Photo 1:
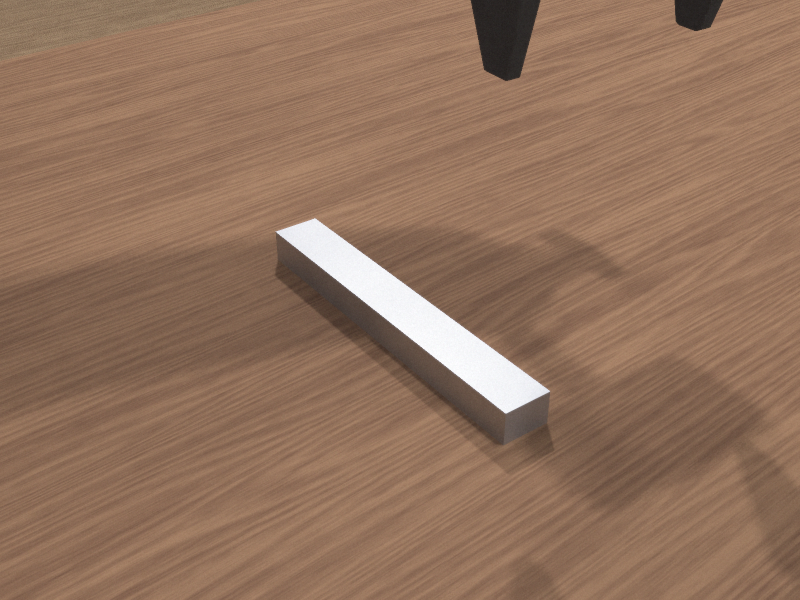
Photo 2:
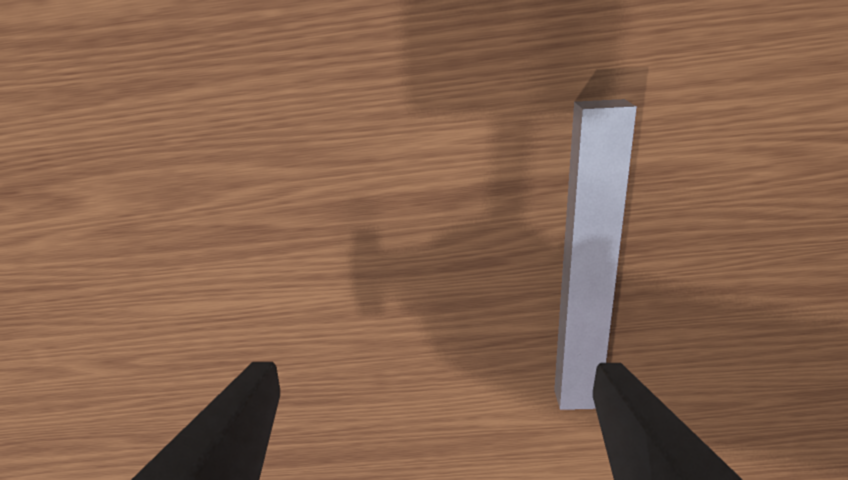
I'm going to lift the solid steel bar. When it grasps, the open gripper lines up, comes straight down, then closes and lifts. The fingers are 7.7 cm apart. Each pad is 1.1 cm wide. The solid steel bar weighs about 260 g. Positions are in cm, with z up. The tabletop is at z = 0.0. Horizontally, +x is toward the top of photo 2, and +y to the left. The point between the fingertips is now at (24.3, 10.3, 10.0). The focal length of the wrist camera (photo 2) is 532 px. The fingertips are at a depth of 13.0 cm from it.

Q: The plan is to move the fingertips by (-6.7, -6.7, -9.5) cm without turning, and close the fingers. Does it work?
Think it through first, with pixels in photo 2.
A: Open fingertips: (496, 353) and (665, 353)
Their height above the table: 0.5 cm
Way in: clear.
The fingers overlap it by 0.8 cm from their tips.
Width at the pads: 1.8 cm
Once gripped, the pads press on it head-on.
Weight: about 260 g
Center of mass: (588, 271), 4.4 cm horizontally from the middle of where it's gripped
The pads can hold that.
Answer: Yes

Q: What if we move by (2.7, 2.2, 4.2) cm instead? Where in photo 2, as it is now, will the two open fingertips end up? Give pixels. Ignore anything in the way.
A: (35, 424) and (545, 427)

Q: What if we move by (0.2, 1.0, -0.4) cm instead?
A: (240, 359) and (548, 360)

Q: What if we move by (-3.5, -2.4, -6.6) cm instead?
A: (395, 334) and (597, 334)
